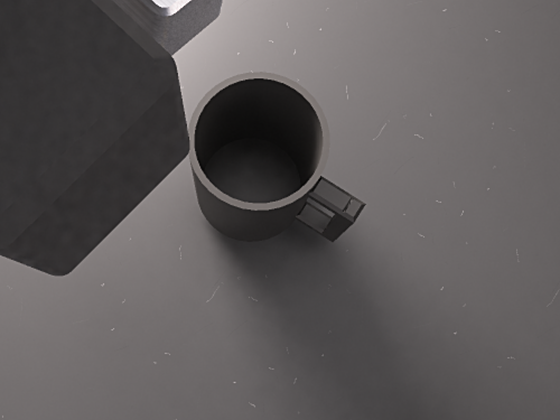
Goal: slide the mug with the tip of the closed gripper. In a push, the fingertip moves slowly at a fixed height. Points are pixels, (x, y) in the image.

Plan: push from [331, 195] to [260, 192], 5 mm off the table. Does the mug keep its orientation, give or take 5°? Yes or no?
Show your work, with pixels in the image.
In the image, it goes mostly left.
The center of mass is at [262, 175]. Projected to the push's height, it's at [259, 191].
The push's line passes through the center of mass.
Pushing left, through the center of mass, slides it with almost no turn.
Answer: Yes
